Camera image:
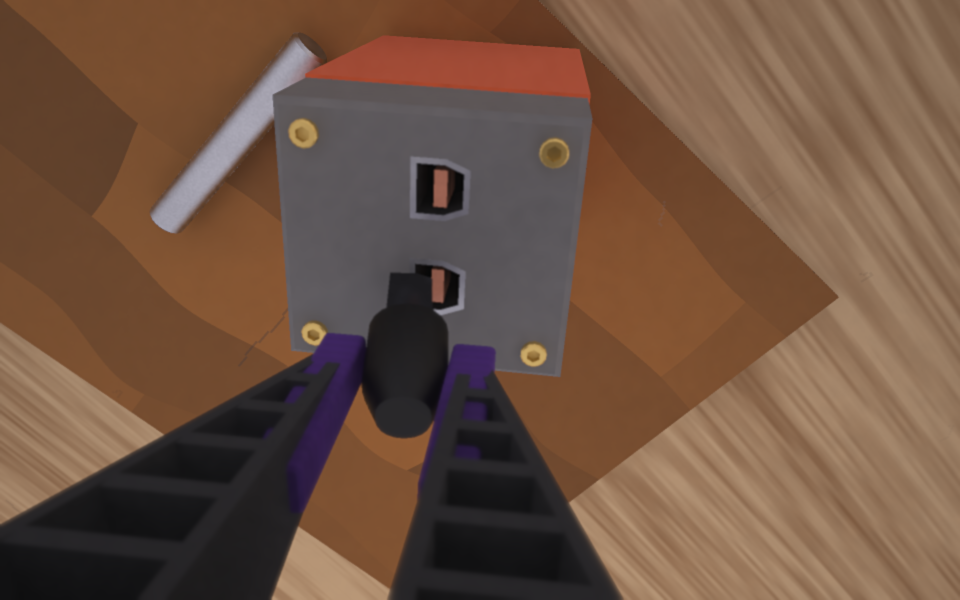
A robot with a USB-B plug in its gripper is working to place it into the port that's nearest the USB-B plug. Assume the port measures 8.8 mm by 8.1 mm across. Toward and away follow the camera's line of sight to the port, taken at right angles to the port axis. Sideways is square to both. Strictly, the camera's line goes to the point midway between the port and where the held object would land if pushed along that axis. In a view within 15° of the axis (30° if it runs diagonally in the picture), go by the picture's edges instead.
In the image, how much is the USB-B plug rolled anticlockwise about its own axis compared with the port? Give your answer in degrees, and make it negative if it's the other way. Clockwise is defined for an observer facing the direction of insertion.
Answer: 1

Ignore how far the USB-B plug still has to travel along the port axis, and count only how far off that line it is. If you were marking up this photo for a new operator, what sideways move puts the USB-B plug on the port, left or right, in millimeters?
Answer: Right, 4.0 mm

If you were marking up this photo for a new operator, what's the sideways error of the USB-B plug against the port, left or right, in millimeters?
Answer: Left, 4.0 mm

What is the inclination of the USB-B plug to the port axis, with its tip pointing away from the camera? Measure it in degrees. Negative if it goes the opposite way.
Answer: -9

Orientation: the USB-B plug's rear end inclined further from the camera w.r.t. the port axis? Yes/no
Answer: yes

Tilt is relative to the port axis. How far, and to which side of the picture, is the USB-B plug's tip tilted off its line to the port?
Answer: 11° to the left
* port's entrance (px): (436, 287)
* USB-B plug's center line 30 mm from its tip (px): (403, 417)
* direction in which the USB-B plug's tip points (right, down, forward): [-0.03, -0.62, 0.78]
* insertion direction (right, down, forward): [0.09, -0.44, 0.89]
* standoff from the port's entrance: 2.2 mm
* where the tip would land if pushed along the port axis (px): (414, 285)
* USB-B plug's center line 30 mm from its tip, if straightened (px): (372, 382)
